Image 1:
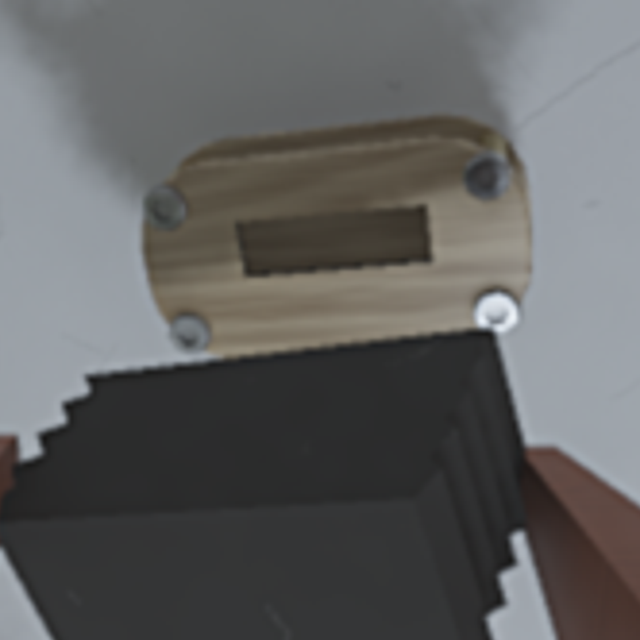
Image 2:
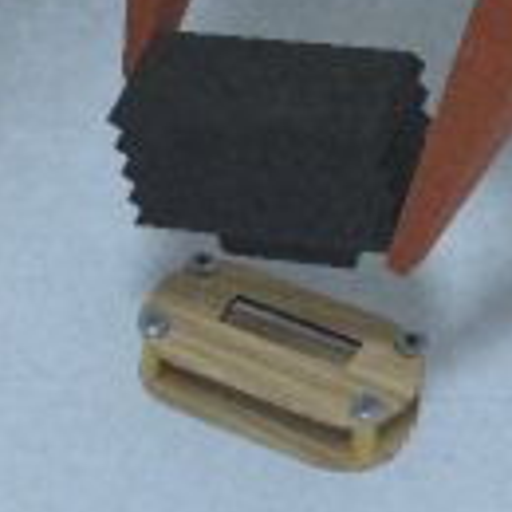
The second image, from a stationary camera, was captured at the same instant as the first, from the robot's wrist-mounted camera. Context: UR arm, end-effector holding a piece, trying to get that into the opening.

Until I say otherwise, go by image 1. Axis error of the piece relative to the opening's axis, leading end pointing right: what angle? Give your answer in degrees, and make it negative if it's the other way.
6.1
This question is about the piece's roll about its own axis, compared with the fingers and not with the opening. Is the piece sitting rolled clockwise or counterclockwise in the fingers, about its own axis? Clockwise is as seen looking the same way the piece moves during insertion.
Counterclockwise
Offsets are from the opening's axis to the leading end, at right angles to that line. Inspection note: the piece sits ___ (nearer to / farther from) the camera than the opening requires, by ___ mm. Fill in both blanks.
Farther from, 6 mm
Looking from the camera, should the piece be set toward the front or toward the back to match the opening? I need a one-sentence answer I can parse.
It should be set toward the front.
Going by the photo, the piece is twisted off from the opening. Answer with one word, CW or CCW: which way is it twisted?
CCW
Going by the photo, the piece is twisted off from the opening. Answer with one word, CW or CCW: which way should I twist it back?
CW
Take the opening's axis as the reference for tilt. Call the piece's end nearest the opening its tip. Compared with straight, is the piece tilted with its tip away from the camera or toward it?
It's tilted with its tip toward the camera.
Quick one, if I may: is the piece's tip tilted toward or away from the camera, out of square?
Toward
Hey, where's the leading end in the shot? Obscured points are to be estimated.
(331, 374)
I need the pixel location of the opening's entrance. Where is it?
(333, 242)
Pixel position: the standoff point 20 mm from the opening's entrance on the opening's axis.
(312, 295)
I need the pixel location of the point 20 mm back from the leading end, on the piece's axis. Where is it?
(281, 468)
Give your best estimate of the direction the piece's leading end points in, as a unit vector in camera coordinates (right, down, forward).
[0.32, -0.58, 0.74]
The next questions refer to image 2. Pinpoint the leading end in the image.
(295, 248)
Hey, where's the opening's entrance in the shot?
(290, 331)
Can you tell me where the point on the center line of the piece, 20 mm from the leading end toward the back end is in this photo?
(279, 168)
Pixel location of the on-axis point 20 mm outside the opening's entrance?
(296, 255)
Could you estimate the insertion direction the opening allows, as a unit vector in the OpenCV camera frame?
[0.00, 0.64, 0.77]
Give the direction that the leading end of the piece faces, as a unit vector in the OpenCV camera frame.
[0.20, 0.61, 0.76]
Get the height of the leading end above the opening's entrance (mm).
29
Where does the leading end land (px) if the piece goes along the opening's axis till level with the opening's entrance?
(285, 359)
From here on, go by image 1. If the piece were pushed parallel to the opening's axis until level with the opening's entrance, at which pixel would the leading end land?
(358, 288)
